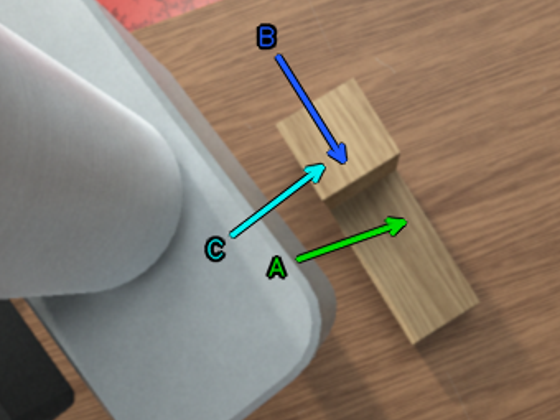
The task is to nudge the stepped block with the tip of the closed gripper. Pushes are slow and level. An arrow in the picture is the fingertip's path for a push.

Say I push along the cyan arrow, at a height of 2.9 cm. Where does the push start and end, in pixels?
From (232, 235) to (321, 167)

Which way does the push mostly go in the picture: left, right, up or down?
right

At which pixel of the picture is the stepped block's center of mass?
(366, 194)

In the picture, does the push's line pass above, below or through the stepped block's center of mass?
Above it

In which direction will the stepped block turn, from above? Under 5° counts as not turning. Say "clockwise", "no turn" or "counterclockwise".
clockwise
